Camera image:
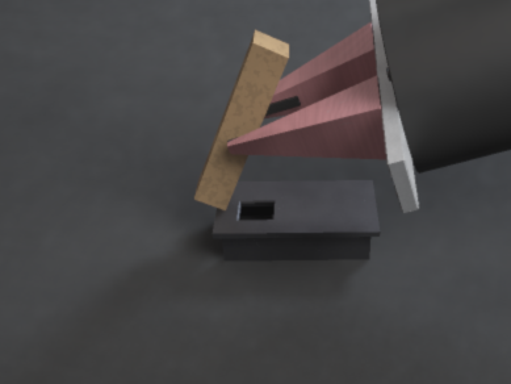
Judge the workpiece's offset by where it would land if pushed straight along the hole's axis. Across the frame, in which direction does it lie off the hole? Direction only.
left
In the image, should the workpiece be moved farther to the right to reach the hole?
Yes
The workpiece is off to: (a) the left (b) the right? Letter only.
a
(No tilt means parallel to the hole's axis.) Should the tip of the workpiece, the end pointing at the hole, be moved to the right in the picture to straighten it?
Yes
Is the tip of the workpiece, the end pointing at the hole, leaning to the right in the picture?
No
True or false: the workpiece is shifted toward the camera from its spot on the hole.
False
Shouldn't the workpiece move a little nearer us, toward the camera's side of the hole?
Yes
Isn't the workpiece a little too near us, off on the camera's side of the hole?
No
